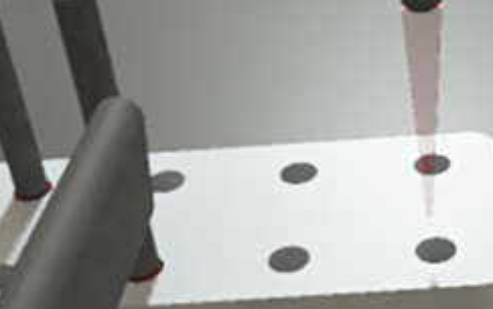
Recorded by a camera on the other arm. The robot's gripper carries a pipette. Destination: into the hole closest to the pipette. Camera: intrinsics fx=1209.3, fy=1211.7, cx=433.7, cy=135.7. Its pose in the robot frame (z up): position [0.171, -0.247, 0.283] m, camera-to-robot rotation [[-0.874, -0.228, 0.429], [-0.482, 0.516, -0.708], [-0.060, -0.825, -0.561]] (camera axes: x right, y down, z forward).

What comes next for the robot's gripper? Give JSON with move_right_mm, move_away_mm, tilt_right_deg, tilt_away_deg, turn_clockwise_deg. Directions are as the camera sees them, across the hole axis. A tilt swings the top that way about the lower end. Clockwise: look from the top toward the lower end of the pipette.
{"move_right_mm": 0.8, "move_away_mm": -2.6, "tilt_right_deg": -2, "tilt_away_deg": -3, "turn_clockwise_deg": 0}
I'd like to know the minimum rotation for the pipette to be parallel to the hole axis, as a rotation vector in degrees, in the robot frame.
[-3, 0, 0]
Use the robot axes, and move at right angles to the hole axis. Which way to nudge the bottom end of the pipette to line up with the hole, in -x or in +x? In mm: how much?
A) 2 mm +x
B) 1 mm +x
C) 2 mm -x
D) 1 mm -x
C
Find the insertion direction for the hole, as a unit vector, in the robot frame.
[0.00, 0.00, -1.00]
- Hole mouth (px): [435, 250]
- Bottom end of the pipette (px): [429, 215]
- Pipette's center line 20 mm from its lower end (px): [426, 134]
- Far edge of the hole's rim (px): [434, 236]
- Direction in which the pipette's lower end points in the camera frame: [0.03, 0.85, 0.52]
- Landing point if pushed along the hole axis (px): [431, 242]
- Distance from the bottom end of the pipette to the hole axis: 3 mm
